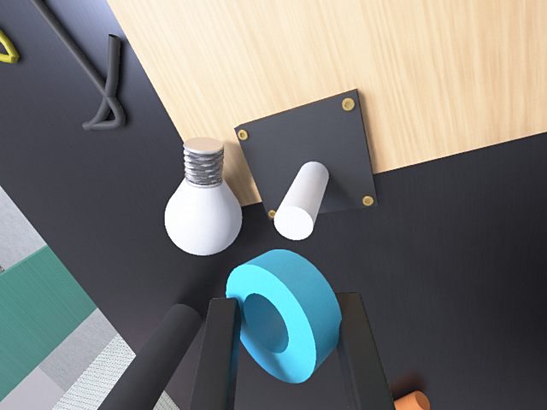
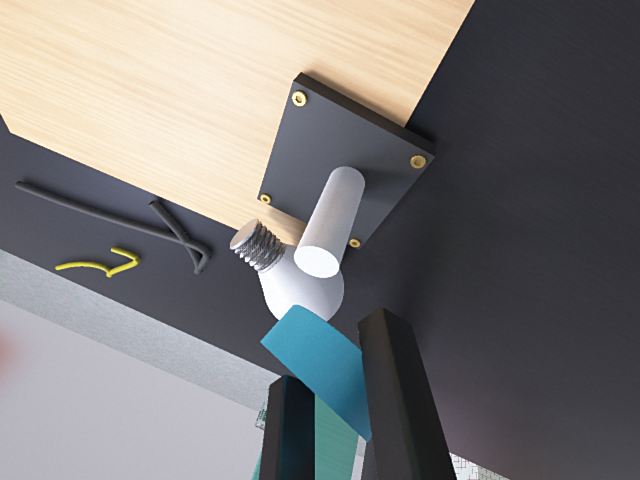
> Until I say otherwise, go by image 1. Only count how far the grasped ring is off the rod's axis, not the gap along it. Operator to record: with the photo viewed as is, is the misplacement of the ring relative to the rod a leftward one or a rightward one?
Rightward
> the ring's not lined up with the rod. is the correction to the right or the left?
to the left
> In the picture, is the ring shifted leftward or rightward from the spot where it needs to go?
It's shifted rightward.
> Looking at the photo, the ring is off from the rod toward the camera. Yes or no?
No
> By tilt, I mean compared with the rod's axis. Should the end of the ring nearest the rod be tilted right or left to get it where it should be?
left
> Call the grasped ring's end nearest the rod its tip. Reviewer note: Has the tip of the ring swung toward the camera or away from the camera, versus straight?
The tip has swung 4.2° away from the camera.
